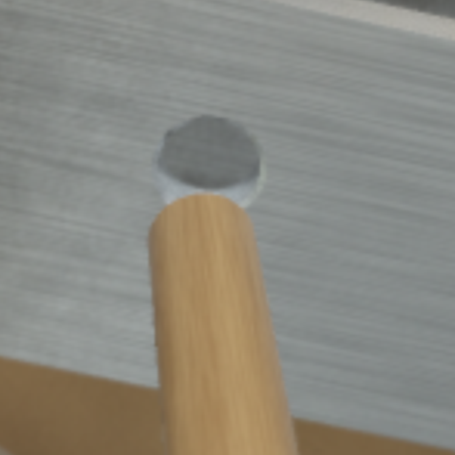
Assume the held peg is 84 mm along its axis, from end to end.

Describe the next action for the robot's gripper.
Swing the held peg's tail end 6 degrees left, pivoting on its tip. Shift the held peg 4 mm farther from the camera. Then slide it straight in.
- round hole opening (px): [208, 169]
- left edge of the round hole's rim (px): [157, 166]
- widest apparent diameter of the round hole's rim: 103 px
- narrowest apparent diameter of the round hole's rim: 92 px
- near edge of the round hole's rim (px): [212, 122]
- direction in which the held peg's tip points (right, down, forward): [0.00, -0.61, 0.79]
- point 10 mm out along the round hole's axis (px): [205, 214]

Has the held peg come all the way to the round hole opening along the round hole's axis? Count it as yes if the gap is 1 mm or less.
no
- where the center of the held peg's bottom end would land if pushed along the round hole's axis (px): [209, 136]
